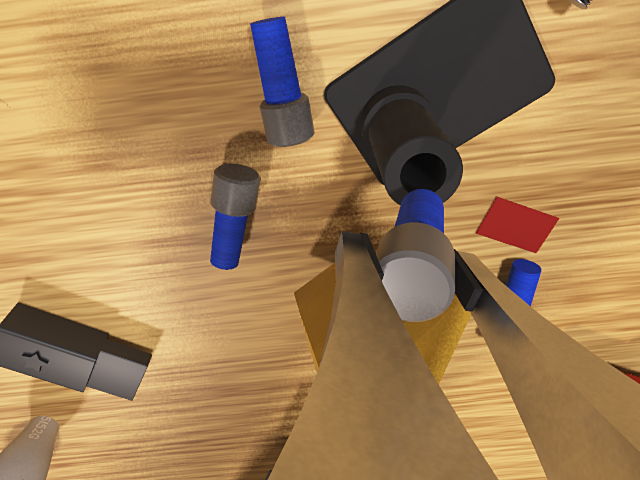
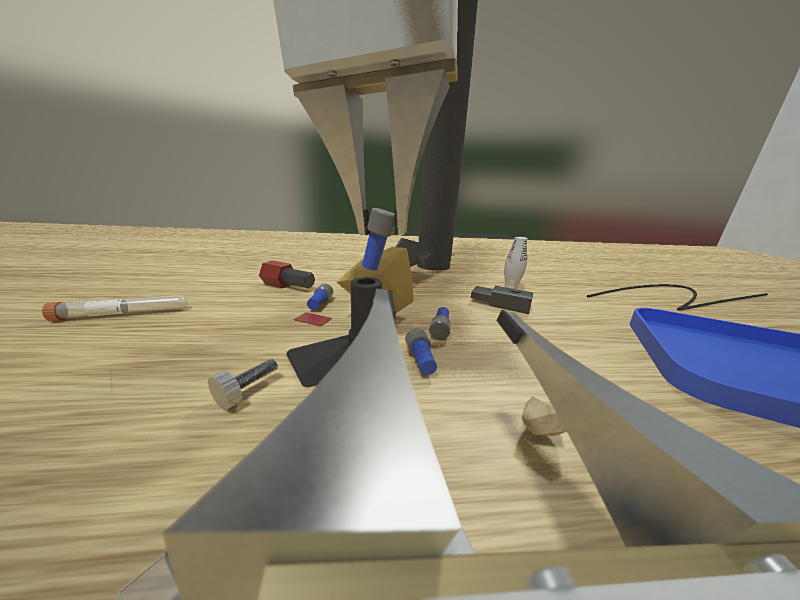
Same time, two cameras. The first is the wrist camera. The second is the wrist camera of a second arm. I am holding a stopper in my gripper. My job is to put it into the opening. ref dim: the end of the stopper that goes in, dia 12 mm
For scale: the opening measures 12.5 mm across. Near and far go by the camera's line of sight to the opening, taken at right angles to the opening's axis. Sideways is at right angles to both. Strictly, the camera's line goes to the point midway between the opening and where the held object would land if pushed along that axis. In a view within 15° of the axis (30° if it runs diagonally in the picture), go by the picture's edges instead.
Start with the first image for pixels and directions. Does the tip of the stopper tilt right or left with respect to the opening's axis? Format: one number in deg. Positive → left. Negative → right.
-12
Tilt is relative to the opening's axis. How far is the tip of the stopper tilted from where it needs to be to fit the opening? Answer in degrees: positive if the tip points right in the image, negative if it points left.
+12°
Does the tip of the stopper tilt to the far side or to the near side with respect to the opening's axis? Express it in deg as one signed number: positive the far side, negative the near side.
8
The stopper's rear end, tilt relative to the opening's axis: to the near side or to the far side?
Near side
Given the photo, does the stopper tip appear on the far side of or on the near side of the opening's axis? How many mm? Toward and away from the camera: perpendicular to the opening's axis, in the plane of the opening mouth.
Far side, 4.6 mm
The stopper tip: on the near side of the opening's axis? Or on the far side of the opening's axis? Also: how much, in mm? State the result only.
Far side, 4.6 mm
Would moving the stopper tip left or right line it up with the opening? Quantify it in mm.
Right, 4.1 mm
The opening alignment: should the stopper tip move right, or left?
Right
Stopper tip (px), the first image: [421, 208]
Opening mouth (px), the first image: [423, 175]
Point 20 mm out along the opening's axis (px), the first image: [439, 207]
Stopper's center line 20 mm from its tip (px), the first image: [416, 245]
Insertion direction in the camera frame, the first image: [-0.02, -0.49, 0.87]
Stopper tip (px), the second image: [369, 267]
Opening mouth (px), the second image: [366, 281]
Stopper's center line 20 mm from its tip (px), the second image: [377, 239]
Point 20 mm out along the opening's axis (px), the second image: [366, 252]
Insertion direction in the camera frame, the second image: [-0.05, 0.93, 0.37]
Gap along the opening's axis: 8.5 mm
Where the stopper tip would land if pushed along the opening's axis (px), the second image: [369, 279]
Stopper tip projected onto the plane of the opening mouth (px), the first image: [415, 195]
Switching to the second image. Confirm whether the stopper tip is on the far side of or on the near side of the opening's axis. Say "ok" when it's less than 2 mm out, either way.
Far side
